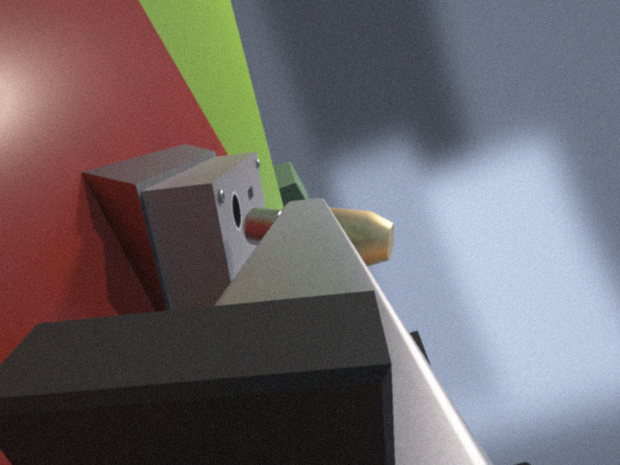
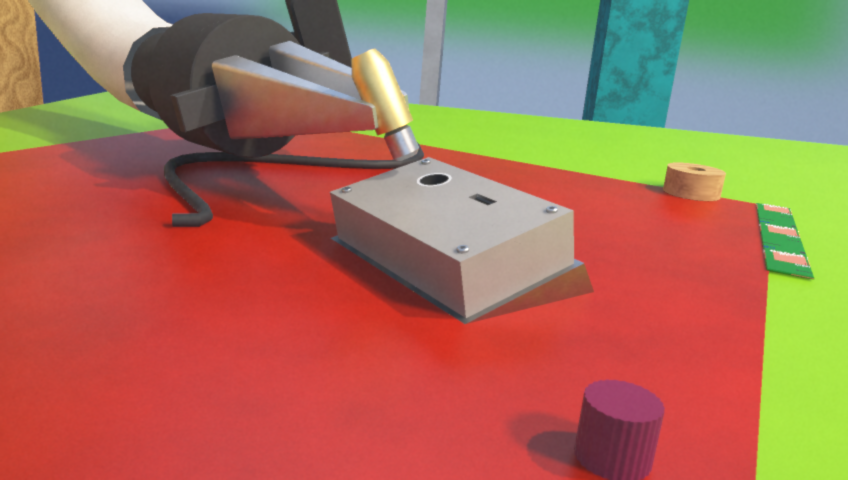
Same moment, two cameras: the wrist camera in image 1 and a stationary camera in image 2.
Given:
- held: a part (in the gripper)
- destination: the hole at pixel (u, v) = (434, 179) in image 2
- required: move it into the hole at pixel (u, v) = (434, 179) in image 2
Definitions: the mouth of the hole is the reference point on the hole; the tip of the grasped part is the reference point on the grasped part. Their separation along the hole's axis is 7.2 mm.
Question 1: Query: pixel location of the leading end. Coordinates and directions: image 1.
(249, 225)
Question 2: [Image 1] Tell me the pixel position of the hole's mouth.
(236, 211)
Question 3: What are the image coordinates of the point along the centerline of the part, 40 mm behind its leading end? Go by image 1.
(365, 238)
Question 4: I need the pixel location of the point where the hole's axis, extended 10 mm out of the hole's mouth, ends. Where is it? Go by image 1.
(262, 208)
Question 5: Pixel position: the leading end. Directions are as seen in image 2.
(407, 157)
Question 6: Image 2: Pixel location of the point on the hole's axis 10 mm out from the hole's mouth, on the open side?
(431, 157)
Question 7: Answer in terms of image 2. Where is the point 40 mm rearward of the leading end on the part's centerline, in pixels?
(370, 71)
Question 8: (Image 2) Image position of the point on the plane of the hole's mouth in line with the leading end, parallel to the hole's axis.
(409, 172)
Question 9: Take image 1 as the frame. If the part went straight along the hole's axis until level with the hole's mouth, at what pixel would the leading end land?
(228, 227)
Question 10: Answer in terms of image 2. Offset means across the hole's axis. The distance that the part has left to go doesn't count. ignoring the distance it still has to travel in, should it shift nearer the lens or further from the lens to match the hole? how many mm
nearer the lens, 13 mm
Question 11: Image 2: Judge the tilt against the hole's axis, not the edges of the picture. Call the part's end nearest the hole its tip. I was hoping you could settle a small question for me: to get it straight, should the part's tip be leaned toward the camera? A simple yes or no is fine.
No
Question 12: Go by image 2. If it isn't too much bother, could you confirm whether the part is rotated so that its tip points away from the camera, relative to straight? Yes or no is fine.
No
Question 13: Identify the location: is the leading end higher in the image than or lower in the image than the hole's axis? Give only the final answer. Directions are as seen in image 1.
lower
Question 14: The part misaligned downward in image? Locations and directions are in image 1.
Yes
